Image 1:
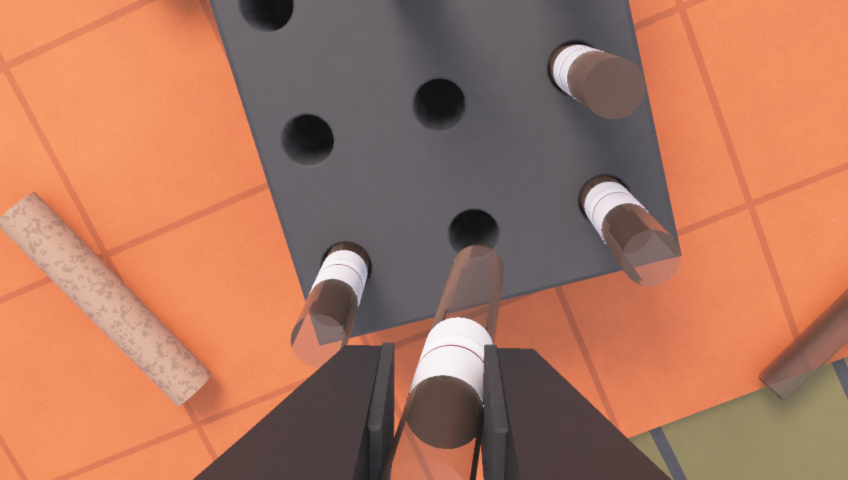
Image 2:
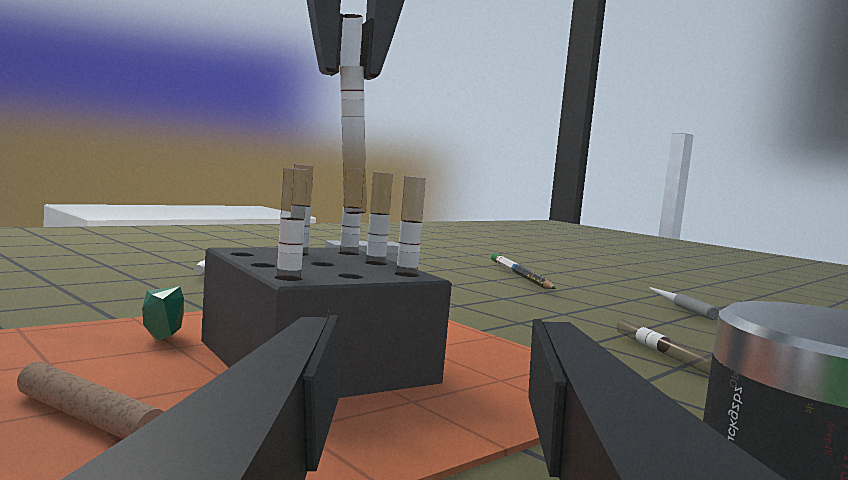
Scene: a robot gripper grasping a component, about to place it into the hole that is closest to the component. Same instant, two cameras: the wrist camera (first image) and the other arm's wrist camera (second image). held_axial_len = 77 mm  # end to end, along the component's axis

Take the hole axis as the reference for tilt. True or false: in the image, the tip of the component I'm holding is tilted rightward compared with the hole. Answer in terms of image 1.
True
